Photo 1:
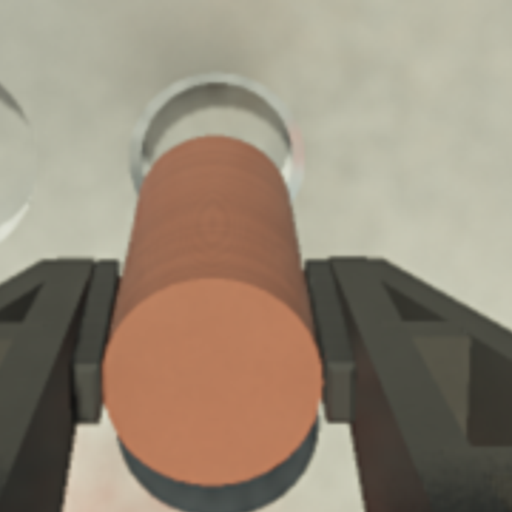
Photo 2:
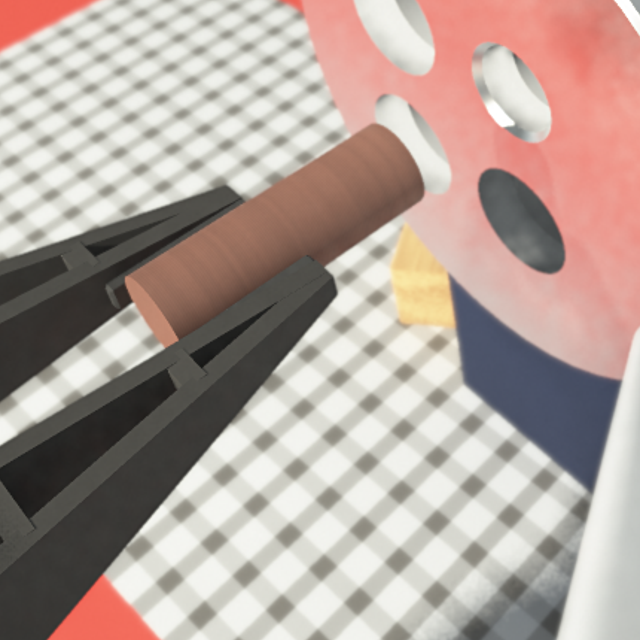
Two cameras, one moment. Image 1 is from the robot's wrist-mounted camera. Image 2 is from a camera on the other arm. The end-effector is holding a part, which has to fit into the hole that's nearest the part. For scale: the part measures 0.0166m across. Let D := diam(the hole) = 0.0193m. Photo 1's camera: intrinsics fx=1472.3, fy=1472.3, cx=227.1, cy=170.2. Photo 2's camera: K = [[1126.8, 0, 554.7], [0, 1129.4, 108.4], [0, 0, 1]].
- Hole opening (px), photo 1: x=216, y=159
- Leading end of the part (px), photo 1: x=214, y=210
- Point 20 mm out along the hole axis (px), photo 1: x=217, y=201
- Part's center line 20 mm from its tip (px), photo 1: x=213, y=267
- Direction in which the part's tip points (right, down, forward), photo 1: [0.00, -0.24, 0.97]
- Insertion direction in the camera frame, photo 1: [-0.01, -0.24, 0.97]
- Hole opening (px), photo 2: x=510, y=93
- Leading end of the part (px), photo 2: x=394, y=163
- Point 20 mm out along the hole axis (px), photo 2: x=432, y=145
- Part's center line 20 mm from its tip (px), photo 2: x=303, y=222
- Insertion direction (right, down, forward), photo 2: [0.70, -0.49, 0.52]
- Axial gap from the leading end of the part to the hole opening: 28.5 mm
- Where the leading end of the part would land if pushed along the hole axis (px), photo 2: x=508, y=87
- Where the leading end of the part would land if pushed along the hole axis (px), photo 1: x=213, y=150

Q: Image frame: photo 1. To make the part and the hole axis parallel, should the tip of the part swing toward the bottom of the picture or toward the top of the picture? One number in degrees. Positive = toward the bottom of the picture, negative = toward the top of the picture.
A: 0

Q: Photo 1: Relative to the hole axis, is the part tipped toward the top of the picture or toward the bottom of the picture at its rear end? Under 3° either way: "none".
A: none

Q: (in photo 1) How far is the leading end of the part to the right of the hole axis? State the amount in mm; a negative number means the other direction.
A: -0.4

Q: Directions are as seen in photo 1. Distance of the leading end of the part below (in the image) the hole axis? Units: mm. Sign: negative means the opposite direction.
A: -1.2

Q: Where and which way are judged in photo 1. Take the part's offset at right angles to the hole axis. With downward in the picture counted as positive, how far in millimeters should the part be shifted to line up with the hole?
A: +1.2 mm
